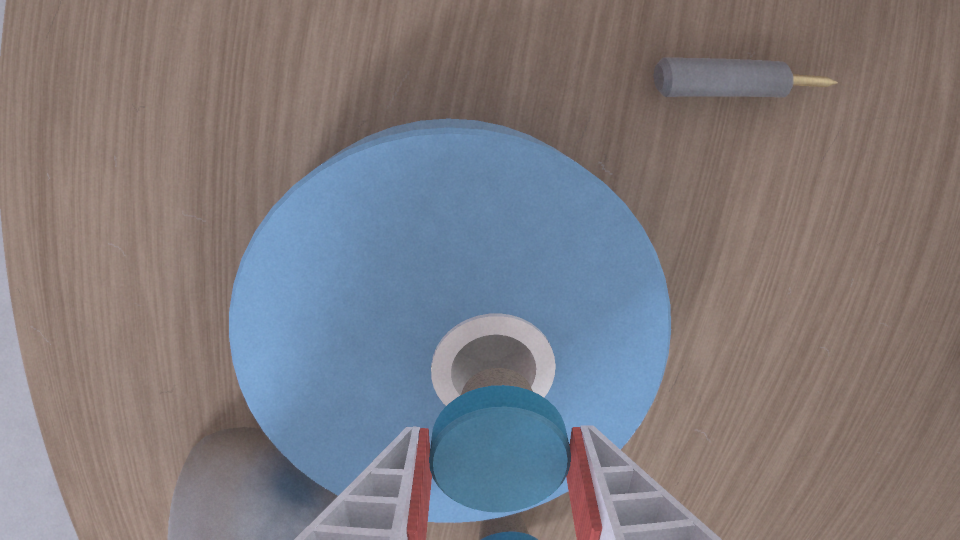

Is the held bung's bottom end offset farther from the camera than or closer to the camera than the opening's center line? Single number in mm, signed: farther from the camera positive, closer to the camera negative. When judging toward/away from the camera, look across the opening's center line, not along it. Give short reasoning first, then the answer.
Leading end at (497, 398), opening at (493, 372)
Gap along the axis ≈ 8.1 mm
Pushed straight in, it lands at (494, 382)
Its miss has a component of 10.1 px farther from the camera
Scale that way ≈ 3.0 px/mm
Offset = 10.1 / 3.0 = 3.4 mm
Final answer: 3.4
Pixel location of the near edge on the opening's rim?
(487, 335)
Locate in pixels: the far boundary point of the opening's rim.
(499, 407)
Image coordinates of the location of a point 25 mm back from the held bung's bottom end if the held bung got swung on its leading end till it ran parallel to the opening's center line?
(506, 457)
